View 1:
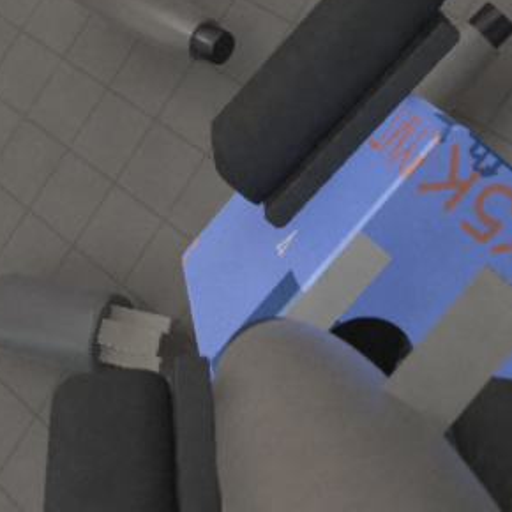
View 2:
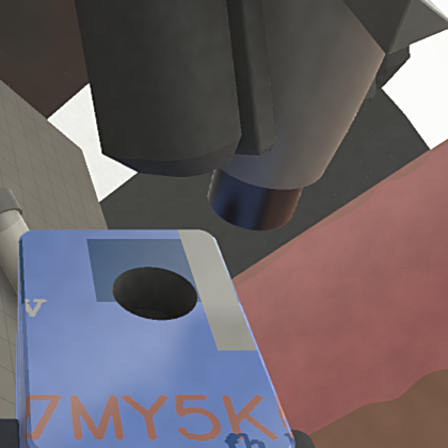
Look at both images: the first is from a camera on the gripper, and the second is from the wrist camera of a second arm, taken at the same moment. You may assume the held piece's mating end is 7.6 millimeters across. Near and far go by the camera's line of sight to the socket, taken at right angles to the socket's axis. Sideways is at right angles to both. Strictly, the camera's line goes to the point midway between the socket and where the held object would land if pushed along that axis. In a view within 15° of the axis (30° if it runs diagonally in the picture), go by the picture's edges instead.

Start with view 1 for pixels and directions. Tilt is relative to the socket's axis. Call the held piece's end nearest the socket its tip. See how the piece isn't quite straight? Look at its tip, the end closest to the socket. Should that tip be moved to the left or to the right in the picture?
Right
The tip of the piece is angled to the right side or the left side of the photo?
It is angled to the left side.
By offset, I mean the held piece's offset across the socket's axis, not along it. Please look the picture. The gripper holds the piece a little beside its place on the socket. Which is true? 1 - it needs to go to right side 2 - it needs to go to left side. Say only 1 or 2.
1
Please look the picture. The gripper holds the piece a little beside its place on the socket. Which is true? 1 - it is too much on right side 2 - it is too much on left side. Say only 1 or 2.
2
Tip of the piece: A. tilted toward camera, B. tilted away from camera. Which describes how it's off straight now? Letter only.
B
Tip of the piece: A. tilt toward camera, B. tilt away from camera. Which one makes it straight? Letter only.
A
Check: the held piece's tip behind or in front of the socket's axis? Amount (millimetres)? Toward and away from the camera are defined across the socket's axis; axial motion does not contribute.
In front, 6 mm
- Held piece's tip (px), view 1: (271, 368)
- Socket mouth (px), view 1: (365, 365)
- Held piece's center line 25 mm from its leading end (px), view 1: (347, 508)
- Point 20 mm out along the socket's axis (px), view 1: (430, 486)
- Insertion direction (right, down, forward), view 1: [-0.01, -0.16, 0.99]
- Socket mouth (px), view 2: (154, 292)
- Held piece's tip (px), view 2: (249, 205)
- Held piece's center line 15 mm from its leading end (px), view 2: (299, 51)
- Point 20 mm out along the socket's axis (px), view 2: (186, 91)
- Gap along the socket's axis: 8 mm
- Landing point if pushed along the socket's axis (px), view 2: (233, 272)
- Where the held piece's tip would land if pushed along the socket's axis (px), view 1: (259, 330)
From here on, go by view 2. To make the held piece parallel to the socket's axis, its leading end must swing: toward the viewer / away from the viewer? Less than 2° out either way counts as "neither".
Toward
